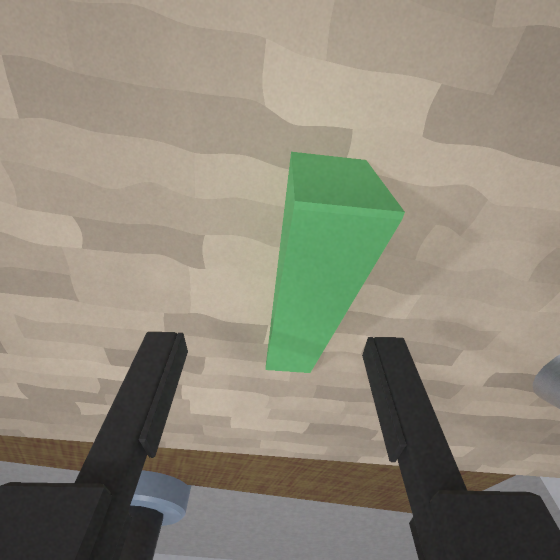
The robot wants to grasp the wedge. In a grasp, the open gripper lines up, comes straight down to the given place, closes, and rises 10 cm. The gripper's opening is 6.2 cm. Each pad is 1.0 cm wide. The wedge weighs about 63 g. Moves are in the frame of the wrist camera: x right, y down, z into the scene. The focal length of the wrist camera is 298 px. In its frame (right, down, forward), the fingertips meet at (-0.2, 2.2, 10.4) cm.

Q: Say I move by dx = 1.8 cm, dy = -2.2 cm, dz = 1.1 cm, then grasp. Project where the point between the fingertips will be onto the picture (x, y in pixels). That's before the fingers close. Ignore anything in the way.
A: (323, 281)

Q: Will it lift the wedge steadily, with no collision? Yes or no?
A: Yes
